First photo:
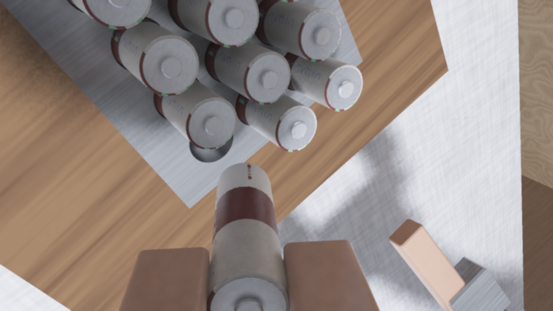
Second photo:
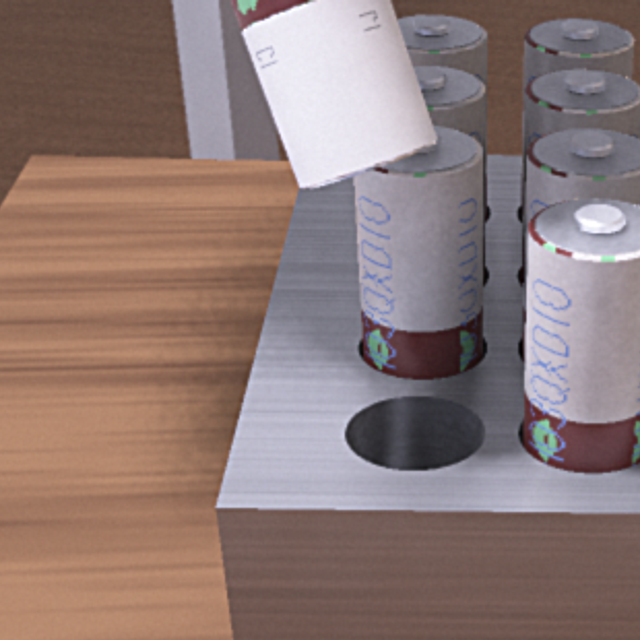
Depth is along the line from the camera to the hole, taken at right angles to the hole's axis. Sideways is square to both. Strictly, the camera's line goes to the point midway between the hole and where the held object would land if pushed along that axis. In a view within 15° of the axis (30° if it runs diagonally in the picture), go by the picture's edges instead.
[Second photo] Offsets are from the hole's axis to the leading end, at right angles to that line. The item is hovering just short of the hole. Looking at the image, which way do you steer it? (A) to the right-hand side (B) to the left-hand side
A
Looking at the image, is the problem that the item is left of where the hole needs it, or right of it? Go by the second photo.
It's left of it.
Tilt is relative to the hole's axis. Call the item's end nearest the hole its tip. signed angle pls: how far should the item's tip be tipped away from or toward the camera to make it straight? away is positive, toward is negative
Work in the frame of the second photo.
+20°
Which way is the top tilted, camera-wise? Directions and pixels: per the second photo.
Away from the camera.
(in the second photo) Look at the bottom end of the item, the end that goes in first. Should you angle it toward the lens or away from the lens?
away
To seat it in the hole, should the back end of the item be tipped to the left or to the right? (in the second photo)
right
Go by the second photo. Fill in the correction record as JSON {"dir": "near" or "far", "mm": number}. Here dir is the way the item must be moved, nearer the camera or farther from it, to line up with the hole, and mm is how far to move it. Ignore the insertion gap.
{"dir": "near", "mm": 1.3}
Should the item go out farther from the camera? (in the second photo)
No
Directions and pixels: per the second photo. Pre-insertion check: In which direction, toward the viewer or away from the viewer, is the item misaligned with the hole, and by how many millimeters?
Away from the viewer, 1.3 mm
